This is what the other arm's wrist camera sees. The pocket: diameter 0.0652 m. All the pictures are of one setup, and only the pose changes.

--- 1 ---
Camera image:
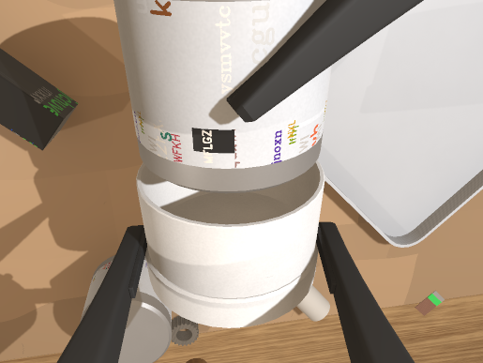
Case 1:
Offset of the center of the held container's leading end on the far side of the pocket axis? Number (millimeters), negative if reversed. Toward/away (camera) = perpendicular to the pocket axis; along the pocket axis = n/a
0
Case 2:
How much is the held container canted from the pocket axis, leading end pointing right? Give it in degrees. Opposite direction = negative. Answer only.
0

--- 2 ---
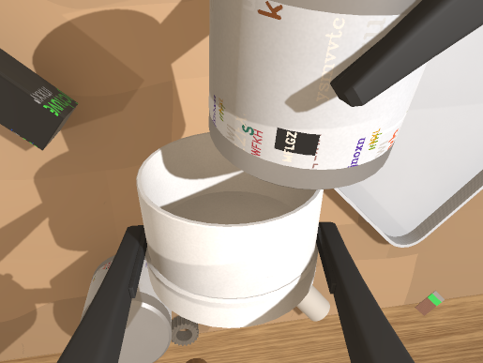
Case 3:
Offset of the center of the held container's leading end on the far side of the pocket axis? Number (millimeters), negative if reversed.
4
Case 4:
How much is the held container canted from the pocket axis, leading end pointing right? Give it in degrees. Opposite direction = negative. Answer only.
-4

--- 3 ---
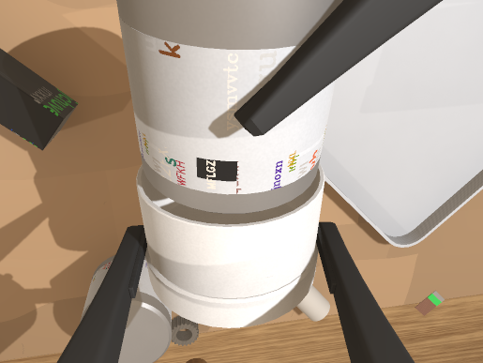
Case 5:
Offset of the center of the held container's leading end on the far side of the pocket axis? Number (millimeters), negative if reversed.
1
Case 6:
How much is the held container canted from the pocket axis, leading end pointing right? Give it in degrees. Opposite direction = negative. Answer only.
-2

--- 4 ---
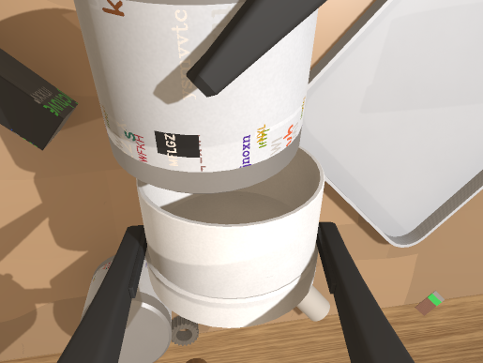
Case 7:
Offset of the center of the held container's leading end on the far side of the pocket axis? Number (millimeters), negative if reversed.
-3
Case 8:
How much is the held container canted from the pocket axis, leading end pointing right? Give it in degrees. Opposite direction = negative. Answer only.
0

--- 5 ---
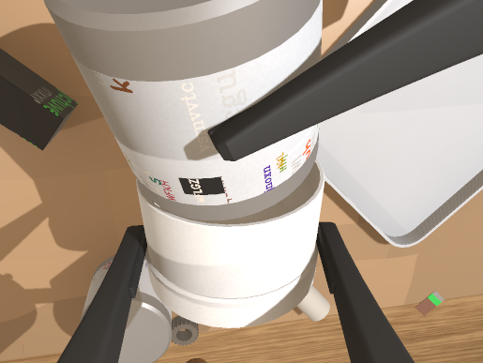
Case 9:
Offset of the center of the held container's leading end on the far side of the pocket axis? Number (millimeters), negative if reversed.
-4
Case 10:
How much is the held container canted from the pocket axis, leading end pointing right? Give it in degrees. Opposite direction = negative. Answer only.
8

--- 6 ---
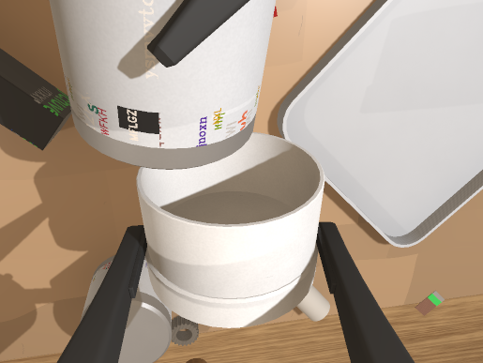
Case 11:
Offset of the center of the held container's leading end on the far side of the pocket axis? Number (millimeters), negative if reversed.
10
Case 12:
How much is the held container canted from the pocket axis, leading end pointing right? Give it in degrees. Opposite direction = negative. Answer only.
-6

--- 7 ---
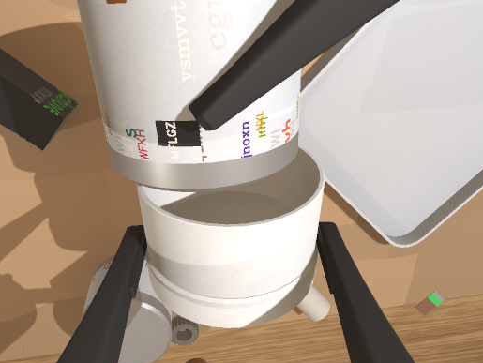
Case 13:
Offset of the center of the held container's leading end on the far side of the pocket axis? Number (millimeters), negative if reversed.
-4
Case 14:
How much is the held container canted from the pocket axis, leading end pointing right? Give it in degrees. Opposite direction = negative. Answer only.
2

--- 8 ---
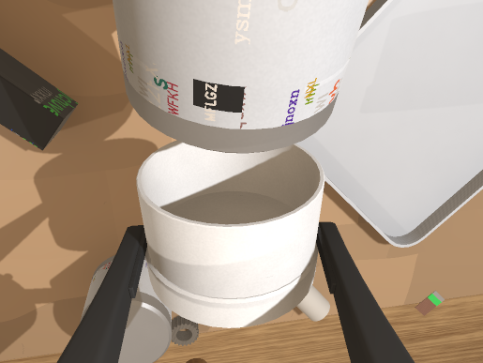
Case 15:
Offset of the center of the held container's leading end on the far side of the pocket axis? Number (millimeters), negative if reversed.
-7
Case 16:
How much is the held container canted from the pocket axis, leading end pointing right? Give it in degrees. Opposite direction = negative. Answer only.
-5
